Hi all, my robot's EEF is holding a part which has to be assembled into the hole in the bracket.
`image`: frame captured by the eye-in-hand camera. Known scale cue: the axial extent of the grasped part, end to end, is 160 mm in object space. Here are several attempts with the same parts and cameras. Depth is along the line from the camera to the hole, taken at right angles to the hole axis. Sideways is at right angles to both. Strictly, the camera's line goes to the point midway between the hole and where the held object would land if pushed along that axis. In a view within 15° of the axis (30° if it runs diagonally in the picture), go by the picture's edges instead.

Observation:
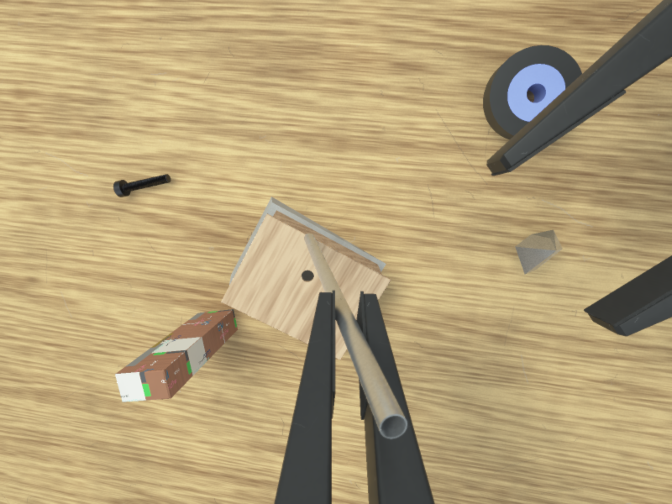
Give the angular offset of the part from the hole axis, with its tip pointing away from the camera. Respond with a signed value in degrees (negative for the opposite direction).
1
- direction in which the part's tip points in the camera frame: [-0.16, -0.28, 0.95]

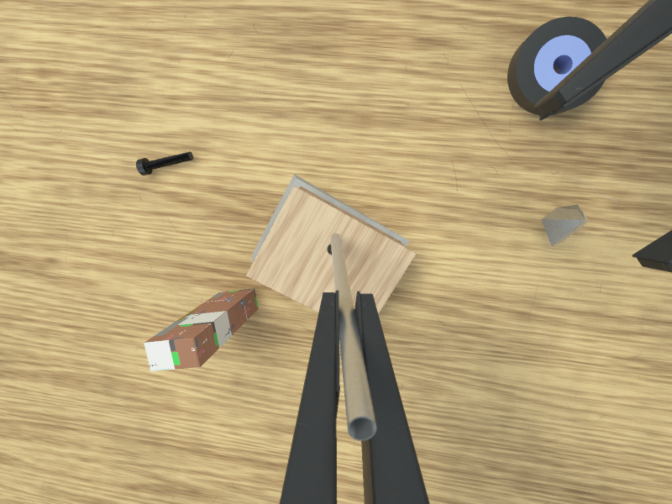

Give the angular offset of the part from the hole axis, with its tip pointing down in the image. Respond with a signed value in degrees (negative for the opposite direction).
0
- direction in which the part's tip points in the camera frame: [-0.03, -0.28, 0.96]

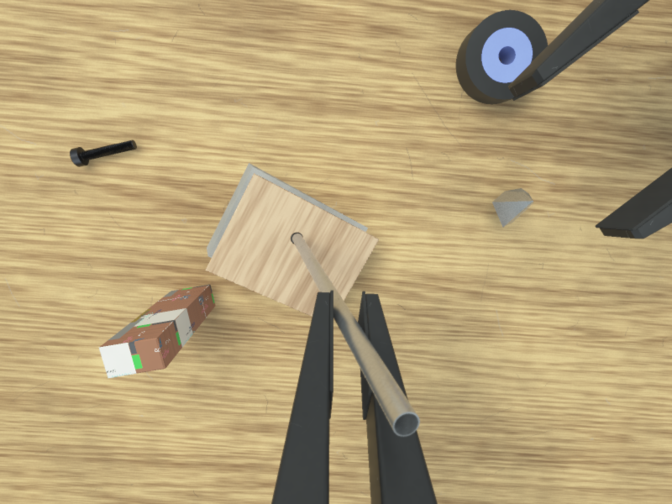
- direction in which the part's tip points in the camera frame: [-0.22, -0.28, 0.94]

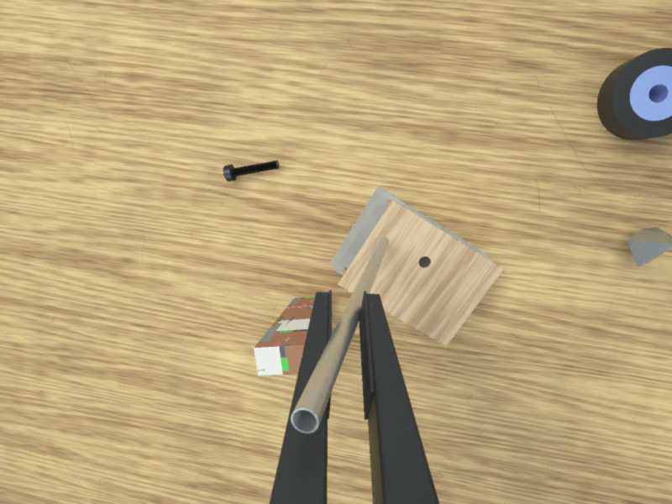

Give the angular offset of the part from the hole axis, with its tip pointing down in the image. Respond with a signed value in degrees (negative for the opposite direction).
1
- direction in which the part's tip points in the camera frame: [0.22, -0.26, 0.94]

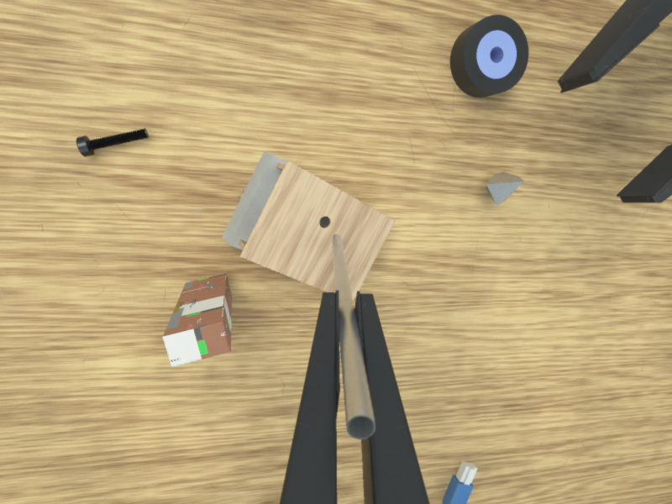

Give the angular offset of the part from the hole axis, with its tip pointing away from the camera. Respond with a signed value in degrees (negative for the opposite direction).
19
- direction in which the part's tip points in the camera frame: [-0.02, -0.28, 0.96]

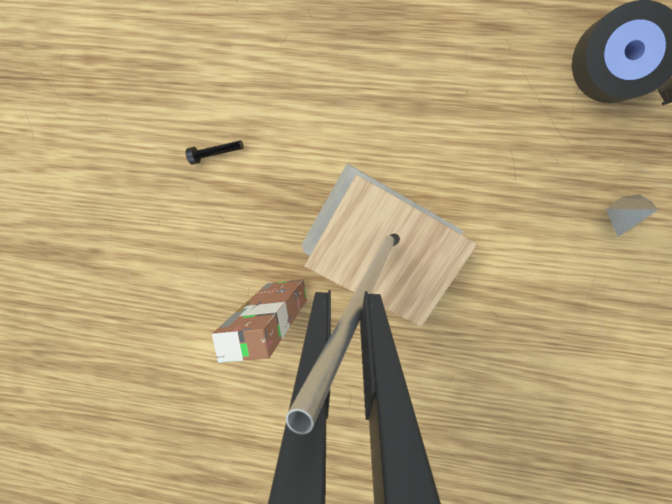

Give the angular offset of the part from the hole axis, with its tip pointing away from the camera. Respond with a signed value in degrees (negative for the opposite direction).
9
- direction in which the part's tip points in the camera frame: [0.24, -0.27, 0.93]

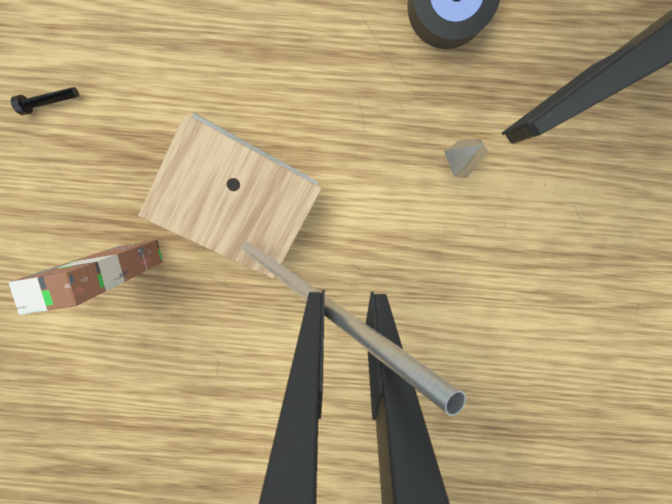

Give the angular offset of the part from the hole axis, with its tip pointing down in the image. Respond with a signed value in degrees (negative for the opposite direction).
1
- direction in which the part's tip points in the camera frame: [-0.46, -0.23, 0.86]

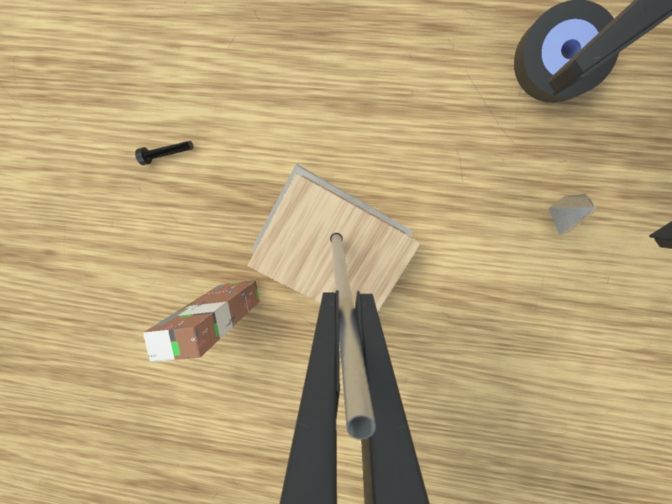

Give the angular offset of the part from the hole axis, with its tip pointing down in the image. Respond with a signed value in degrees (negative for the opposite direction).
0
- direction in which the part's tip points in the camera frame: [-0.02, -0.28, 0.96]
